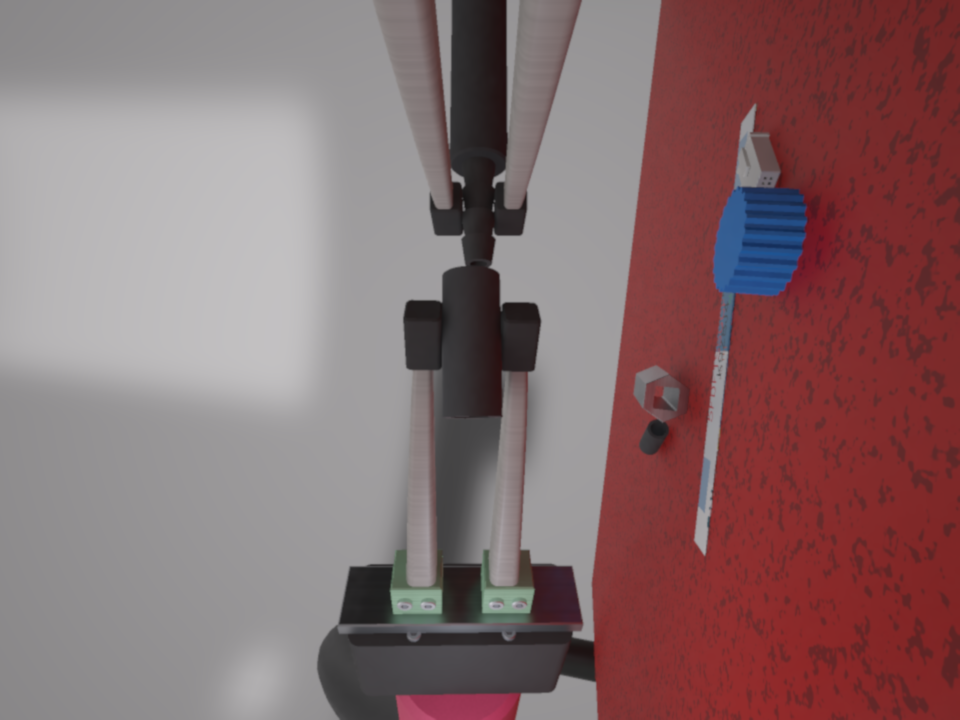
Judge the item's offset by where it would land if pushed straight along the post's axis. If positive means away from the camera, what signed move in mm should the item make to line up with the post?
+16 mm

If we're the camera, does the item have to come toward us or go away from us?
away from us

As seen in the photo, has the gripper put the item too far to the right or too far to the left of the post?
It has put it too far to the left.

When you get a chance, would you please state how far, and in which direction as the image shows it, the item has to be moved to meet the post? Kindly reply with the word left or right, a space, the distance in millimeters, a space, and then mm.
right 2 mm
